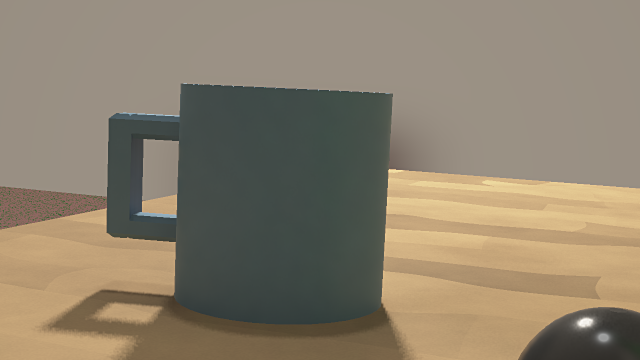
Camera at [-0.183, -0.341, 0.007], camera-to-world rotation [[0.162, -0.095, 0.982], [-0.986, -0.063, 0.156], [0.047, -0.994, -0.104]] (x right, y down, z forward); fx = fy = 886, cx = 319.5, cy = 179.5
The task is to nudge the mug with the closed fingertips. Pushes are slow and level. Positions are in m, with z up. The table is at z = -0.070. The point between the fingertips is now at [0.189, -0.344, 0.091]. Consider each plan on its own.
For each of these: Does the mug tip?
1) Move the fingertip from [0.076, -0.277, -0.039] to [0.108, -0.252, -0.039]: No
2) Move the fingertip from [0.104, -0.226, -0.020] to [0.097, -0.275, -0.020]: No
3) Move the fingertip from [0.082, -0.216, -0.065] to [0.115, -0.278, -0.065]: No
